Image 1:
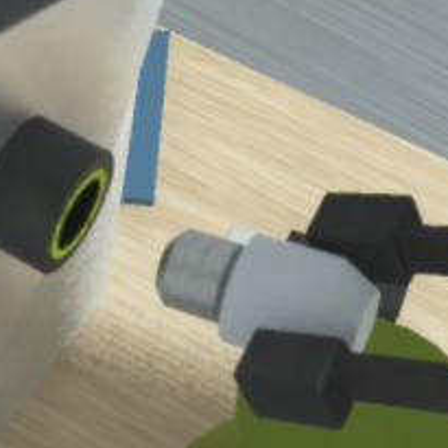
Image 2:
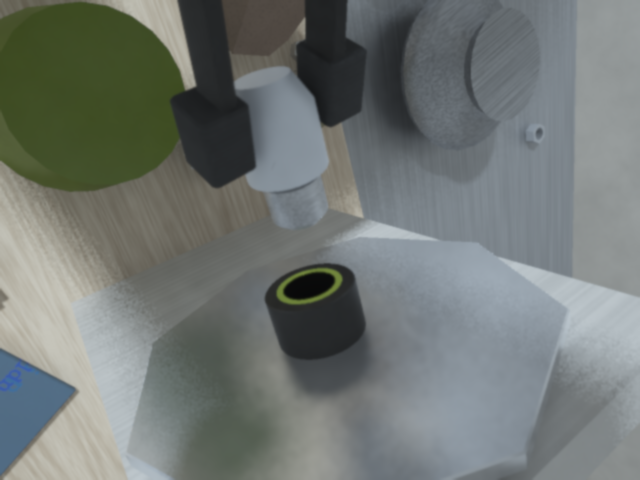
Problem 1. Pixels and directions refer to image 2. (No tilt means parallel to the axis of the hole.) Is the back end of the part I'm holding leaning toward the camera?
Yes.
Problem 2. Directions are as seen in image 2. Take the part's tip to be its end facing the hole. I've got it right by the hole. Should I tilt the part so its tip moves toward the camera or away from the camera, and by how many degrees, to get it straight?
Tip toward the camera, 11°
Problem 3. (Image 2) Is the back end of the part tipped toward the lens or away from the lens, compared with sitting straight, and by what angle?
Toward the lens, 11°
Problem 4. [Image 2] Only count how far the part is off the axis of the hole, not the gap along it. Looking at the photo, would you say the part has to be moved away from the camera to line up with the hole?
Yes
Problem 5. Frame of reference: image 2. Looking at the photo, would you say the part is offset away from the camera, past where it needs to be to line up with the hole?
No
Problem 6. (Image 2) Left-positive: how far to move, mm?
2.9 mm
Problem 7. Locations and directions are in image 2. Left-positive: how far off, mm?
-2.9 mm
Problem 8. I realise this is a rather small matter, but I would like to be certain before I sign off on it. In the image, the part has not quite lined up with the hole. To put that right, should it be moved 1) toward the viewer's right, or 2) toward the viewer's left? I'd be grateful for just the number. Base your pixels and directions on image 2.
2
